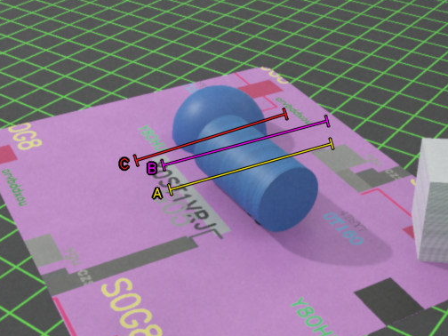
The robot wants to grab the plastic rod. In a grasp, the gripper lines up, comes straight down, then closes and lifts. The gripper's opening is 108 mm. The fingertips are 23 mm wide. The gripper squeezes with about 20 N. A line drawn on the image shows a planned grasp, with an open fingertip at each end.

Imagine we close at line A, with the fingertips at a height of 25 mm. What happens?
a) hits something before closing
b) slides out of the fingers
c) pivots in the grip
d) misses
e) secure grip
e
